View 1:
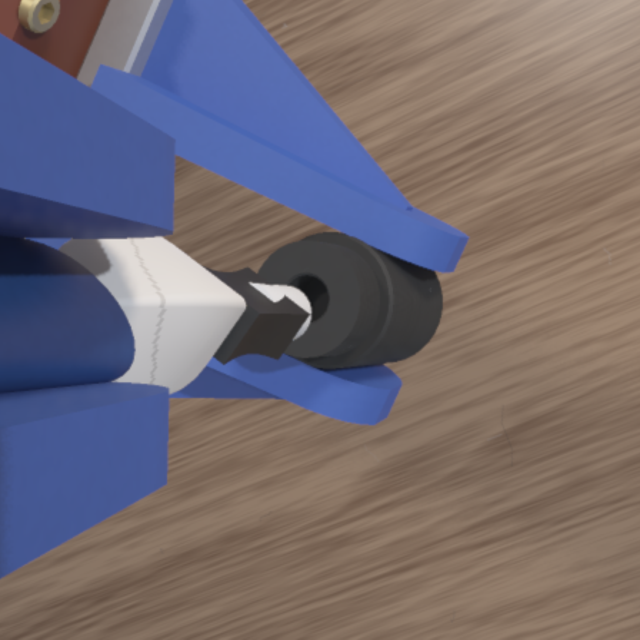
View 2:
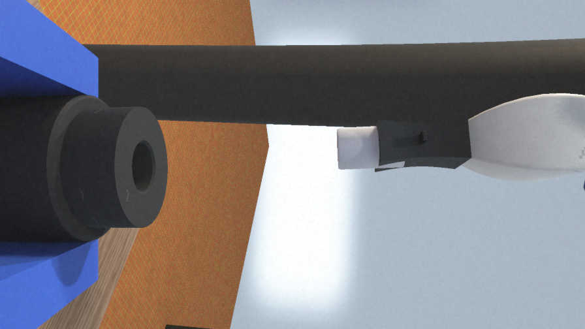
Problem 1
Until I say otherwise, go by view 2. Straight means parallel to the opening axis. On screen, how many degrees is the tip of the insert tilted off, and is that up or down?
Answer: 1.5°, down
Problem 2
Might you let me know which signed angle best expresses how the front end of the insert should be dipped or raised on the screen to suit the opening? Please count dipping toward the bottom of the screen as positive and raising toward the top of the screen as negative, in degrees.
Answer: -1.5°
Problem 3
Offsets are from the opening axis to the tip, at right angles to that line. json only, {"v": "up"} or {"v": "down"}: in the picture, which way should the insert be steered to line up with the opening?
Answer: {"v": "down"}
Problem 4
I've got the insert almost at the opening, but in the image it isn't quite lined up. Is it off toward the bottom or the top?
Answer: top
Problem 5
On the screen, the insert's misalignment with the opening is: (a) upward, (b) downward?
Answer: (a) upward
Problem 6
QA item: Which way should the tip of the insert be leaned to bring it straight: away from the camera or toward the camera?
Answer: The tip should be leaned 3.6° away from the camera.
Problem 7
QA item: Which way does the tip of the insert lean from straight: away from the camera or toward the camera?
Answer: The tip leans 3.6° toward the camera.
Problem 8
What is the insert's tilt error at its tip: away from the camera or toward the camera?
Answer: The tip is off by 3.6° toward the camera.
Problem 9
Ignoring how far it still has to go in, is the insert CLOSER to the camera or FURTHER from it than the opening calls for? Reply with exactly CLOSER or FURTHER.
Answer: FURTHER
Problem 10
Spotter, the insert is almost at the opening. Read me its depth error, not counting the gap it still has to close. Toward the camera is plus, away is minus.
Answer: -8.5 mm
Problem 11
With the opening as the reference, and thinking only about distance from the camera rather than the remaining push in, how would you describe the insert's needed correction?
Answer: Closer to the camera
